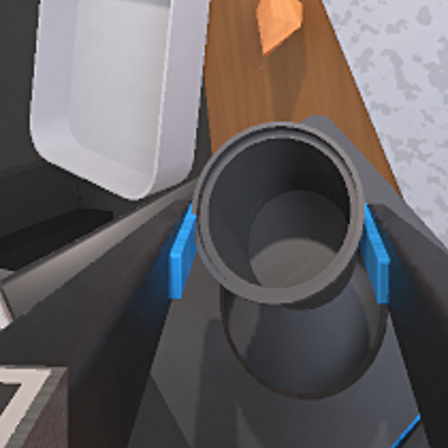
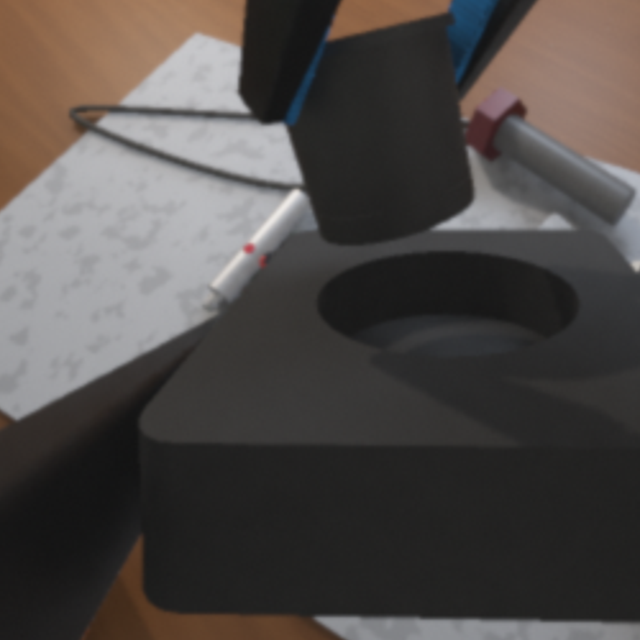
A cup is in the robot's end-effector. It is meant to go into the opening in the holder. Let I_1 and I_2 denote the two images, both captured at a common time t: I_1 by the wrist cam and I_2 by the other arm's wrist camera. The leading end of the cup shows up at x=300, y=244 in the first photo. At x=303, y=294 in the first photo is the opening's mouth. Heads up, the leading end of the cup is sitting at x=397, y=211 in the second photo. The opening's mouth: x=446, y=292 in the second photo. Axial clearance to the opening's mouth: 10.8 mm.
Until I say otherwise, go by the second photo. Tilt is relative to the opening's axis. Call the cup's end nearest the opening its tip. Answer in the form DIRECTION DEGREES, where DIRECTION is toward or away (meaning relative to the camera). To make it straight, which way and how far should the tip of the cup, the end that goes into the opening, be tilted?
toward 3
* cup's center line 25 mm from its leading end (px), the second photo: x=360, y=57

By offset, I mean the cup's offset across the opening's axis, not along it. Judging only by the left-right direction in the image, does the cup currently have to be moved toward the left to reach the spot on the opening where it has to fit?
No

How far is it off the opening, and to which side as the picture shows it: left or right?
7.4 mm to the left
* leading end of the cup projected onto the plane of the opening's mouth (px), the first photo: x=298, y=249
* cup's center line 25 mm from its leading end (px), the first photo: x=279, y=209
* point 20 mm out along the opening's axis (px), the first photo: x=307, y=290

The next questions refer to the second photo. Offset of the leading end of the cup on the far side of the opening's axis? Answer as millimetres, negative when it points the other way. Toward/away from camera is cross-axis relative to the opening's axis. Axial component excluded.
5.4

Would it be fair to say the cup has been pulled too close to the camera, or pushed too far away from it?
pushed
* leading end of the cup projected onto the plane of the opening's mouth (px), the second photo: x=398, y=279
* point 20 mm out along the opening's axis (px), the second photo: x=445, y=158

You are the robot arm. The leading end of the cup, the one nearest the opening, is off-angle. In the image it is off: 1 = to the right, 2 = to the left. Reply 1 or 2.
1

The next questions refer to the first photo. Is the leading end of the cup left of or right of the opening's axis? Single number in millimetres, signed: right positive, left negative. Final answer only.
-0.7

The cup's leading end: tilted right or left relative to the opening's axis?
right

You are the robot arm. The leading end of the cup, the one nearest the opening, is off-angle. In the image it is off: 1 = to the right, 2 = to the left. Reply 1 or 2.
1

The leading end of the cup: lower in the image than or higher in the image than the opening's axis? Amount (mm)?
higher, 9.1 mm

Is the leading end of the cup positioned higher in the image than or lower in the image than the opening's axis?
higher
